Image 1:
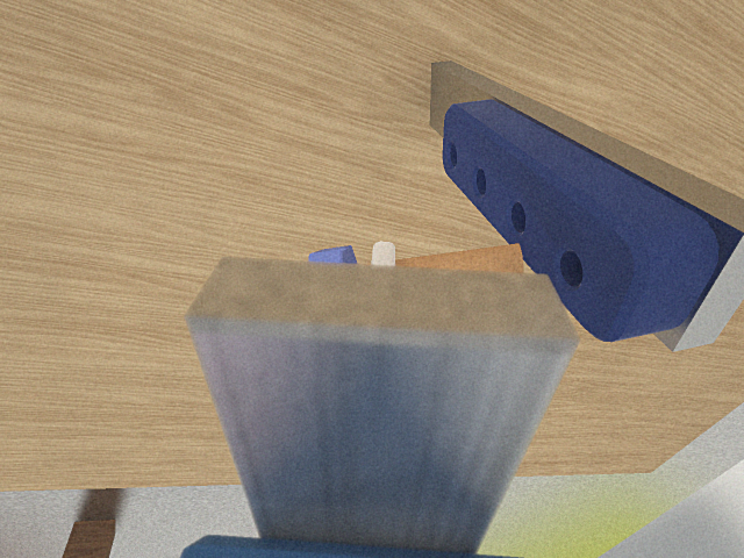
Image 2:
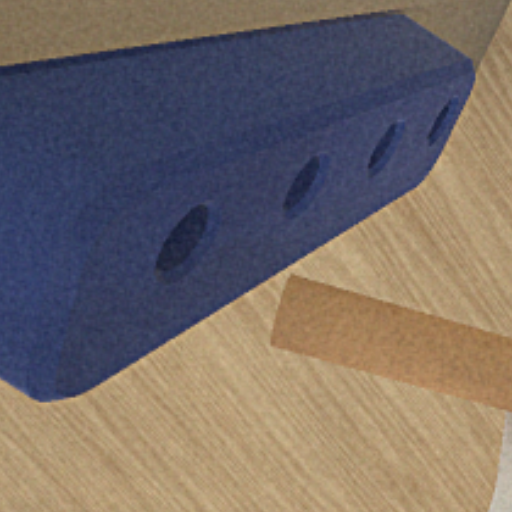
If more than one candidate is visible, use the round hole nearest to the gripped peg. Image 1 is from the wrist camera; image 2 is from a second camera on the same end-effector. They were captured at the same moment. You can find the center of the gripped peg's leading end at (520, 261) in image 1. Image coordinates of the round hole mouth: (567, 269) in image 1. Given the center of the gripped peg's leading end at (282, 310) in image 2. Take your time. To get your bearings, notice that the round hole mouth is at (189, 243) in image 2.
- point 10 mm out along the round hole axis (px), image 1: (531, 276)
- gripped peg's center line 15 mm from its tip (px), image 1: (460, 268)
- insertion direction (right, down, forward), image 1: [0.98, -0.17, 0.13]
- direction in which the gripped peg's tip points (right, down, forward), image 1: [0.97, -0.12, -0.21]
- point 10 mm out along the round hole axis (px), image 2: (261, 290)
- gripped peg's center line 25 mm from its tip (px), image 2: (477, 365)
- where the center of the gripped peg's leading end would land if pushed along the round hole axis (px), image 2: (198, 255)
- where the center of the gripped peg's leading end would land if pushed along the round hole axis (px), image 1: (563, 253)
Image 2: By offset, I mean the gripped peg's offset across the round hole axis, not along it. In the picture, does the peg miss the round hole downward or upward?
It misses downward in the picture.
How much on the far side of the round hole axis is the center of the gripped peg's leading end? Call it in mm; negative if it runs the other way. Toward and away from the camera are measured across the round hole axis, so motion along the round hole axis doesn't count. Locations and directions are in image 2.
4.2
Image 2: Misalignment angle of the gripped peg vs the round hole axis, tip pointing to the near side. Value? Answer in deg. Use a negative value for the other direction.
8
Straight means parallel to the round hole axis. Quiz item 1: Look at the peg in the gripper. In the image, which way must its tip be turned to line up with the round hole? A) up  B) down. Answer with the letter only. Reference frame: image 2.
A
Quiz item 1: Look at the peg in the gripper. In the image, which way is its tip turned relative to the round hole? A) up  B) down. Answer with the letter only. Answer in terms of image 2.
B
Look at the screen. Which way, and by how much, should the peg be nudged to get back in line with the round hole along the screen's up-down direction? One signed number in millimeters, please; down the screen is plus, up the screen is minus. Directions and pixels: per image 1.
+4.2 mm
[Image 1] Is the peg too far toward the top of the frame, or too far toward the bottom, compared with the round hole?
Too far toward the top
